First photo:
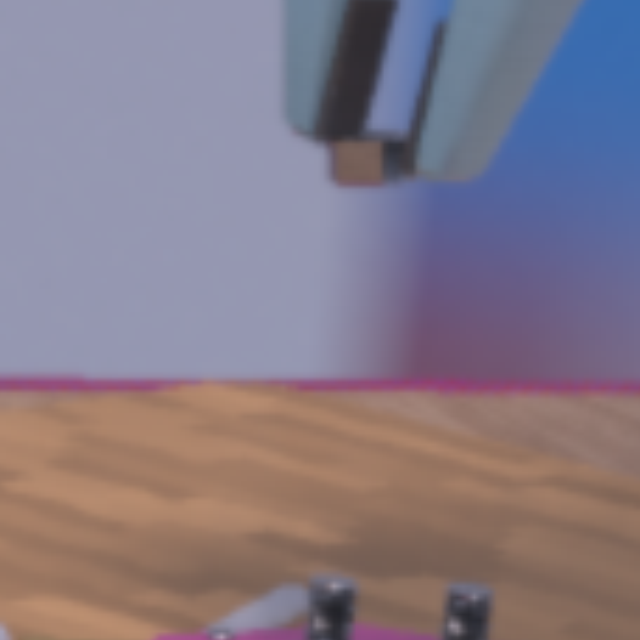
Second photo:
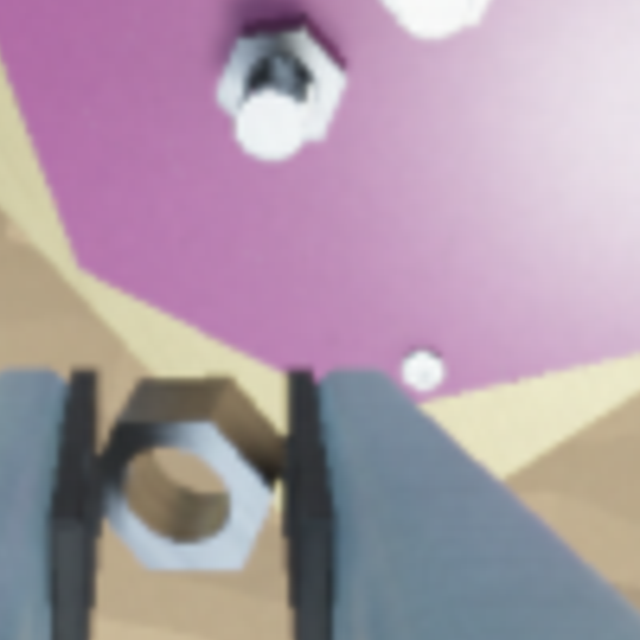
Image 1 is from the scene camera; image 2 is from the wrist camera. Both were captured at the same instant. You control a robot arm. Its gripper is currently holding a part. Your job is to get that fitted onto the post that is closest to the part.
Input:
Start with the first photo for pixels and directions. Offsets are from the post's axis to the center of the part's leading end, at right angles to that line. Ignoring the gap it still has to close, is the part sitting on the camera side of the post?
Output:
Yes
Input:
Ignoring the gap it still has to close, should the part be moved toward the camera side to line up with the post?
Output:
No
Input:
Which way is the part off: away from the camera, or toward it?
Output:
toward
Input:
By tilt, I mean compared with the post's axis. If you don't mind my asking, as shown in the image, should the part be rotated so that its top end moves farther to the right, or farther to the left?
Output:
Its top end should move 10° farther to the right.
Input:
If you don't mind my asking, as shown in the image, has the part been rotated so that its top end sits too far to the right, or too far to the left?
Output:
Its top end sits 10° too far to the left.
